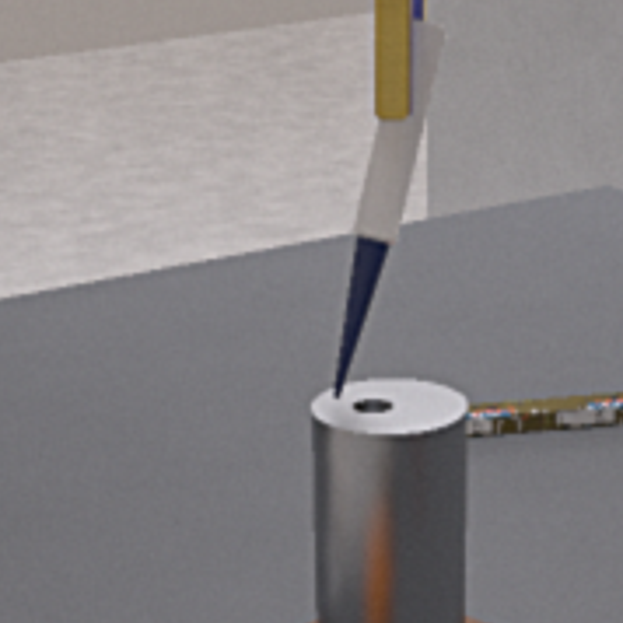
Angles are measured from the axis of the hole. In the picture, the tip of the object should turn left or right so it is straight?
right
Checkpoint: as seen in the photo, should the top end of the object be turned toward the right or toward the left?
left
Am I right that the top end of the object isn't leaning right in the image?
No
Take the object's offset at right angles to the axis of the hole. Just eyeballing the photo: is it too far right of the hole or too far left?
It's too far left.
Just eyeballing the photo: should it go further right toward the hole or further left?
It should go further right.
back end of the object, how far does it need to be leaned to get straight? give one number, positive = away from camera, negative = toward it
-16°
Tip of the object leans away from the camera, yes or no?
No
